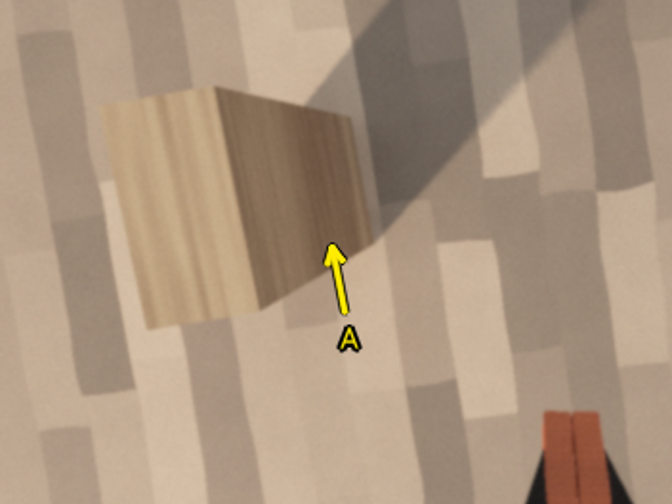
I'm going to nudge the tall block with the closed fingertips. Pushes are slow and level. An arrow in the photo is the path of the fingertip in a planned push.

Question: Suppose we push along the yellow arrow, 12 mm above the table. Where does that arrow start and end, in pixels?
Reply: From (344, 311) to (332, 247)

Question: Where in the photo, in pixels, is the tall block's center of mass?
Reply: (276, 194)

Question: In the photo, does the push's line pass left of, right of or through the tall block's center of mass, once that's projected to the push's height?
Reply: Through it

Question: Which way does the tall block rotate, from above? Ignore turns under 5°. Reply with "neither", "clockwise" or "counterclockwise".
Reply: neither
